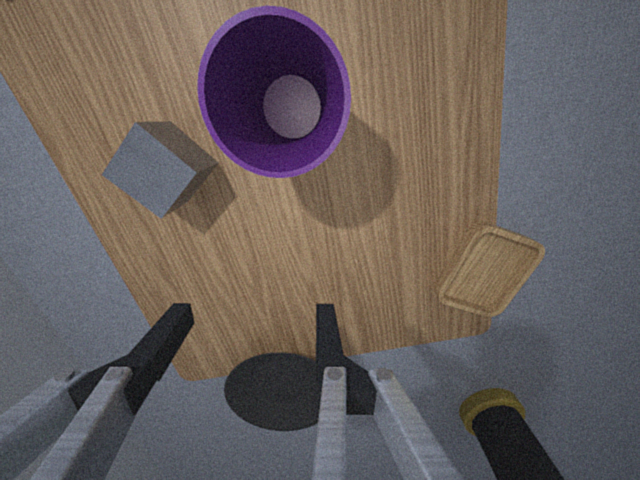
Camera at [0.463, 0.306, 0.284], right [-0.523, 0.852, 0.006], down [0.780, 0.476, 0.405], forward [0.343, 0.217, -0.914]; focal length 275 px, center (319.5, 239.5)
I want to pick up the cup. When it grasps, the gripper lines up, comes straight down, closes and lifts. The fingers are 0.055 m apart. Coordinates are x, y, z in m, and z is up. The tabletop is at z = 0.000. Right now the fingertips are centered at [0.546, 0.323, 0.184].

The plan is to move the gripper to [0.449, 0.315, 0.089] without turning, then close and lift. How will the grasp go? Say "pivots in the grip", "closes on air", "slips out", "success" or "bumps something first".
success
